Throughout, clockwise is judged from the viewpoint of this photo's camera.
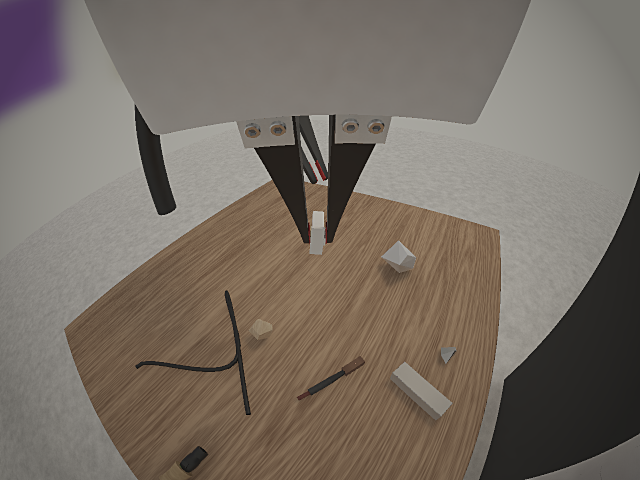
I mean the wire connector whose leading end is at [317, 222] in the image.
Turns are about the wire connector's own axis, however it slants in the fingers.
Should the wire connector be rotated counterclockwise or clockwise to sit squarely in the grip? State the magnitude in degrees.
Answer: Counterclockwise, 6°
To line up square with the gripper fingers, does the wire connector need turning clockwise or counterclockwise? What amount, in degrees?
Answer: Counterclockwise, 6°
